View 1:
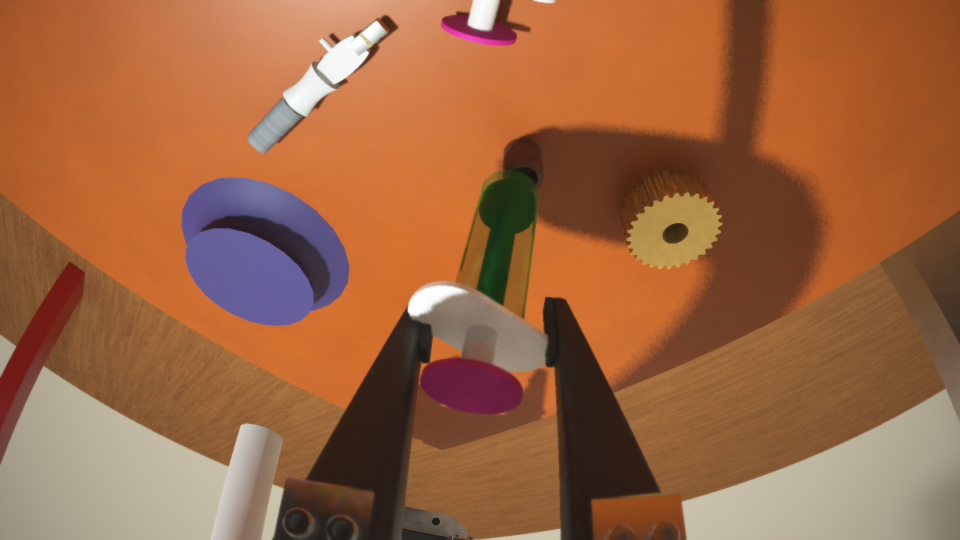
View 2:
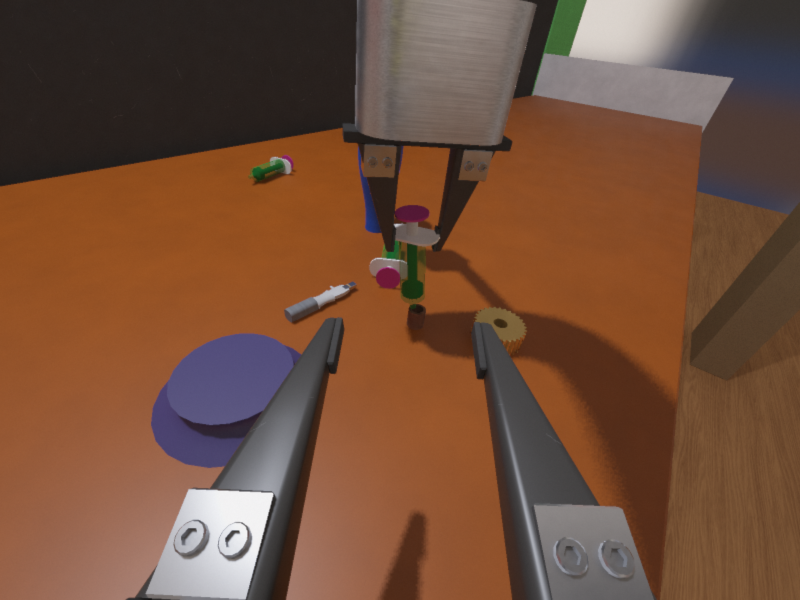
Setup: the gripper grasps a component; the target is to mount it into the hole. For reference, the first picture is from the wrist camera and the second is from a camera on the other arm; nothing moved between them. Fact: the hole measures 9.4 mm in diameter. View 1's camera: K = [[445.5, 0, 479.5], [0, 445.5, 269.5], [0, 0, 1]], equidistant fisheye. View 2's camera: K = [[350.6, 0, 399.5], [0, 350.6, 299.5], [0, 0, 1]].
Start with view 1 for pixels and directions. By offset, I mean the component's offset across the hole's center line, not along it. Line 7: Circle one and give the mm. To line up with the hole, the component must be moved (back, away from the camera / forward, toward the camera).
Back, away from the camera, 2.2 mm

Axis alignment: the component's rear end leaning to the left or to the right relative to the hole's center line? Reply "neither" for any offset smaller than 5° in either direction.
Left

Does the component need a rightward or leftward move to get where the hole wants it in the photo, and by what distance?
Rightward, 3.2 mm

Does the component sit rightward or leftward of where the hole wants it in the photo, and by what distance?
Leftward, 3.2 mm
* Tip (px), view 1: (513, 174)
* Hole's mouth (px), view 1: (523, 178)
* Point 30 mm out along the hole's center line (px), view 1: (527, 239)
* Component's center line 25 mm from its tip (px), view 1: (504, 223)
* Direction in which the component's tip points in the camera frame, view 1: [0.17, -0.72, 0.67]
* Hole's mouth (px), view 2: (417, 308)
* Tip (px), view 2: (412, 307)
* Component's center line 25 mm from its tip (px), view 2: (412, 281)
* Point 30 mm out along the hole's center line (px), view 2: (422, 276)
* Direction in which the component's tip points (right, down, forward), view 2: [0.03, 0.77, 0.64]
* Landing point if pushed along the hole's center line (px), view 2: (412, 307)
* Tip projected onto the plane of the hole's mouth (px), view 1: (513, 173)

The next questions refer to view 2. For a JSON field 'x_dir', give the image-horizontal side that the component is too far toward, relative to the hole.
left

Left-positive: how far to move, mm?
-3.9 mm
